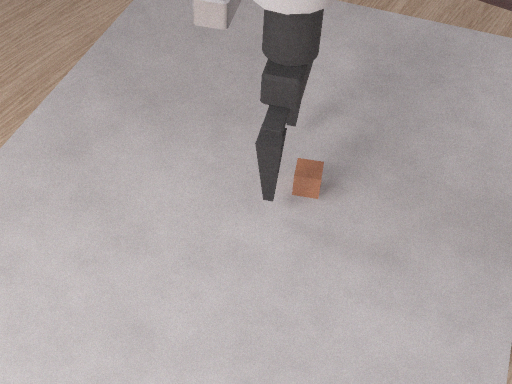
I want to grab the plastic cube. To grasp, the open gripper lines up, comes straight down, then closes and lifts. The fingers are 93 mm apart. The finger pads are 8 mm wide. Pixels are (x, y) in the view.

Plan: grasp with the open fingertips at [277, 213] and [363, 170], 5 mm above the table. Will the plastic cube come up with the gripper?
No
